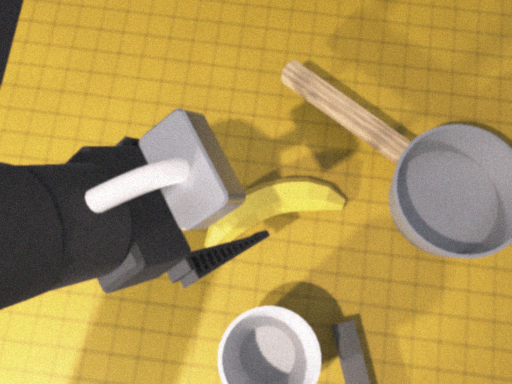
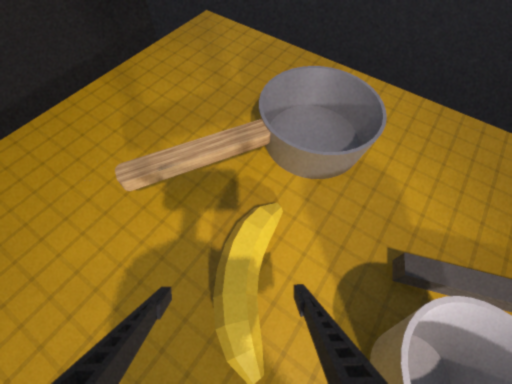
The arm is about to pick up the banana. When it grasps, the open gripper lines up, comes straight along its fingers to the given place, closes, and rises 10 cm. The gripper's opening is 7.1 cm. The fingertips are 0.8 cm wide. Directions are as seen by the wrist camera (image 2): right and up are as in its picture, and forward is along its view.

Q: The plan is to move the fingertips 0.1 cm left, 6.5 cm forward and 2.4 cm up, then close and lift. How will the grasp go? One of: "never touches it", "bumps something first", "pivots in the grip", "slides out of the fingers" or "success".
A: never touches it
